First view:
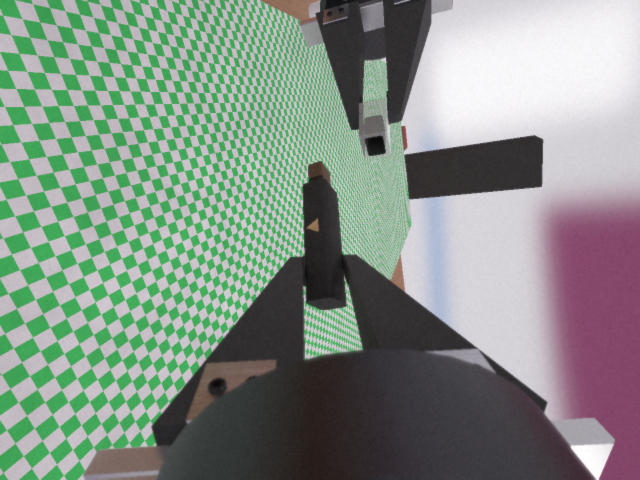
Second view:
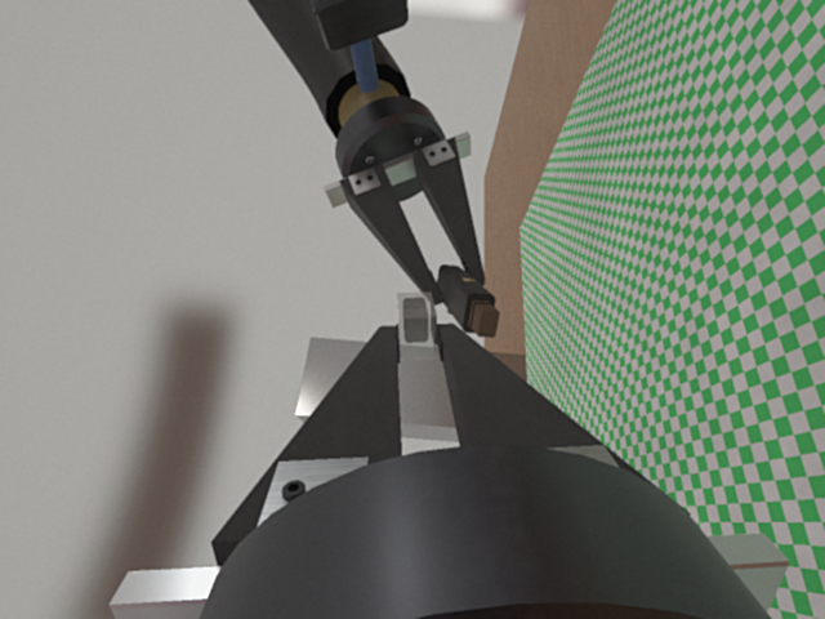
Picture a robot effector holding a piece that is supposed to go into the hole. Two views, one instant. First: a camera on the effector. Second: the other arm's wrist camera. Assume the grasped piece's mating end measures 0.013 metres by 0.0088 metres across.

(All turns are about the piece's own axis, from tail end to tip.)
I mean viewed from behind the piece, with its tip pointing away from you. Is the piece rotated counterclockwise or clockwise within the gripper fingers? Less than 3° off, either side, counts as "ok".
counterclockwise
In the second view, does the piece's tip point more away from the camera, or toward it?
toward
